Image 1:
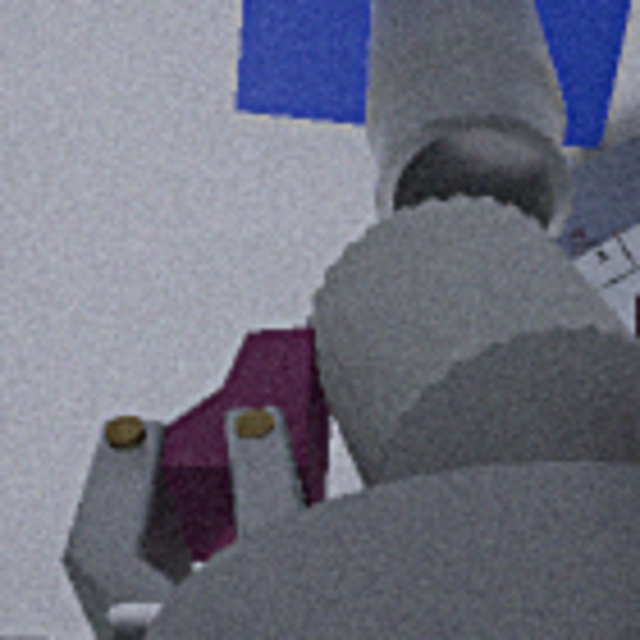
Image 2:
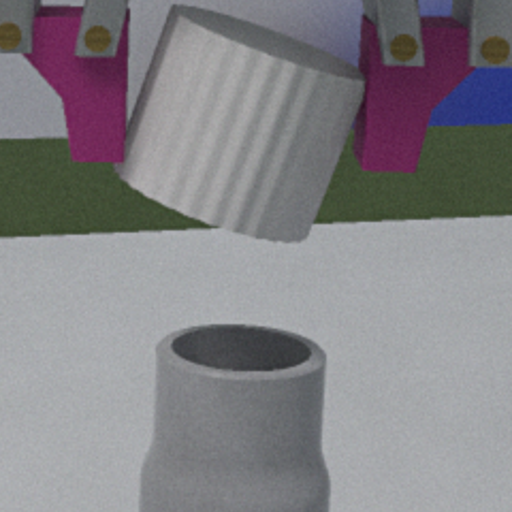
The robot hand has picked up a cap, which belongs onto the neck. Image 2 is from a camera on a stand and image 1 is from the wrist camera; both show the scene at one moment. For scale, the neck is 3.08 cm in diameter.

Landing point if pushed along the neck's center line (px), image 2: (204, 347)
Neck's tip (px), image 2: (240, 348)
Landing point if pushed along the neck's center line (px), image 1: (432, 207)
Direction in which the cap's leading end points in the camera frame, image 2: [-0.32, 0.92, 0.24]
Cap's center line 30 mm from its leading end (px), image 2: (270, 41)
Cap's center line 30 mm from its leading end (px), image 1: (526, 455)
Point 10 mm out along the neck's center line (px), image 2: (243, 295)
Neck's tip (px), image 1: (475, 201)
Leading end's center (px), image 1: (438, 314)
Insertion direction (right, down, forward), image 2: [-0.02, 0.97, 0.23]
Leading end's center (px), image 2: (210, 200)
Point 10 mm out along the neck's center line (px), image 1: (479, 237)
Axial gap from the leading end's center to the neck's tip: 27.5 mm
